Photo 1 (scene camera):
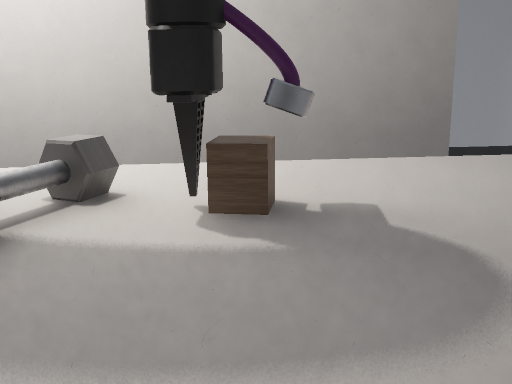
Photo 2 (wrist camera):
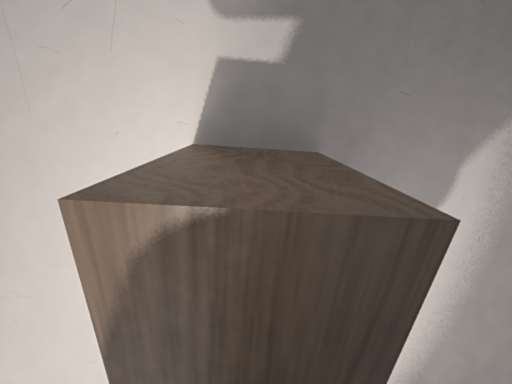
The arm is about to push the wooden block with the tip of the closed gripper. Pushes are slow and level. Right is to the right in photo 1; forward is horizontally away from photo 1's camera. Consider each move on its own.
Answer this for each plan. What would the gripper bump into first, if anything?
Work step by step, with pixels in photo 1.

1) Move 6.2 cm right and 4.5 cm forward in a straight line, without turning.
Path of the gripper's tip: [193, 195] to [258, 184]
Height above the table: 1.0 cm to 1.0 cm
After 1.6 cm, a finger hits the wooden block at [211, 139].
Answer: The wooden block

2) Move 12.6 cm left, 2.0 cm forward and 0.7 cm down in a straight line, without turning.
Path of the gripper's tip: [193, 195] to [68, 199]
Height above the table: 1.0 cm to 0.3 cm
After 9.3 cm, a finger hits the dumbbell at [97, 171].
Answer: The dumbbell

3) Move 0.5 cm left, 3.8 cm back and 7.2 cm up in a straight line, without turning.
Path of the gripper's tip: [193, 195] to [178, 124]
Height above the table: 1.0 cm to 8.2 cm
Nothing is in the way.
Answer: Nothing
